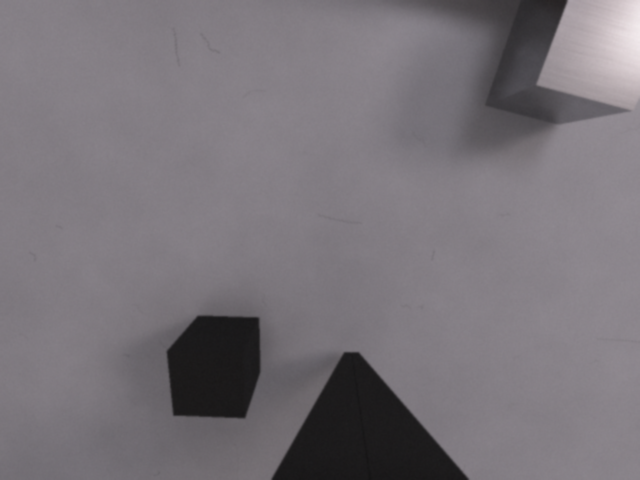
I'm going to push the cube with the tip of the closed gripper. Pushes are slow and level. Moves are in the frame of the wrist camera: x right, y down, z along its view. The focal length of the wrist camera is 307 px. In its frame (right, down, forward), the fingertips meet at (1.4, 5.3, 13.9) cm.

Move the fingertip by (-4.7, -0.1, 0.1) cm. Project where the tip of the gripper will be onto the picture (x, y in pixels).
(247, 352)

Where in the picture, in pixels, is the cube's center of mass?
(219, 362)

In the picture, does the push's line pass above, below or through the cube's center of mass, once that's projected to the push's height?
Through it

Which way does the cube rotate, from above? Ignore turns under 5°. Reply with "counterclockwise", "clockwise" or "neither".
neither

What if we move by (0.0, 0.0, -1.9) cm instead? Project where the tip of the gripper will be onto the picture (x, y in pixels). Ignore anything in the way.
(356, 374)

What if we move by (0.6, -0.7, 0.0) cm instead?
(363, 340)
